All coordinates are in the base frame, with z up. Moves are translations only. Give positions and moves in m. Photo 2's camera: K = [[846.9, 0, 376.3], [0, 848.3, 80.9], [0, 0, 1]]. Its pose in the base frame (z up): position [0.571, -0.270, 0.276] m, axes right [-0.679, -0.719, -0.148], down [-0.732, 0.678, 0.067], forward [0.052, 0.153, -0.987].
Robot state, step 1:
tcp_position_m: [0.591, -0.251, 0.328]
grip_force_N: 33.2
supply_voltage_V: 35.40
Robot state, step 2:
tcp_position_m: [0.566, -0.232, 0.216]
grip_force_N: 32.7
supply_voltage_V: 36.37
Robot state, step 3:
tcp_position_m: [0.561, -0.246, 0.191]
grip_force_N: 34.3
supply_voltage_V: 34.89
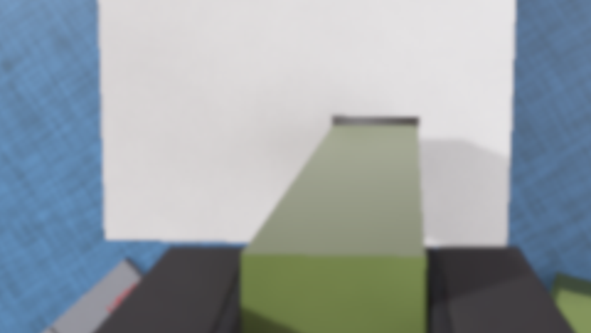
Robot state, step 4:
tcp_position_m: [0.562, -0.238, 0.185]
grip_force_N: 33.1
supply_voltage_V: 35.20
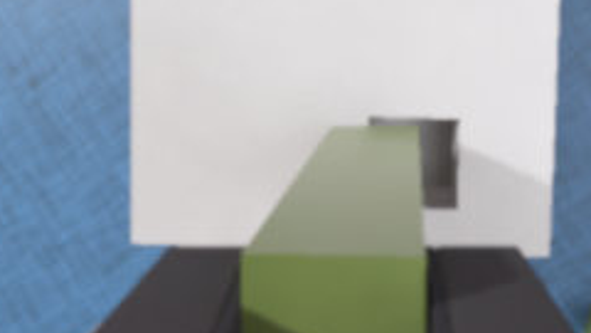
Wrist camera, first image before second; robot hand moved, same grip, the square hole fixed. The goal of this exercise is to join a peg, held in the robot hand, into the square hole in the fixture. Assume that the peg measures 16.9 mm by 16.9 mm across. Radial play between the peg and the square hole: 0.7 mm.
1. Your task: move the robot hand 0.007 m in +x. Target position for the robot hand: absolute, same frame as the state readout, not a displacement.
[0.569, -0.238, 0.185]
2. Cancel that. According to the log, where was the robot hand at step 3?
[0.561, -0.246, 0.191]
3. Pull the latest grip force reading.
33.1 N
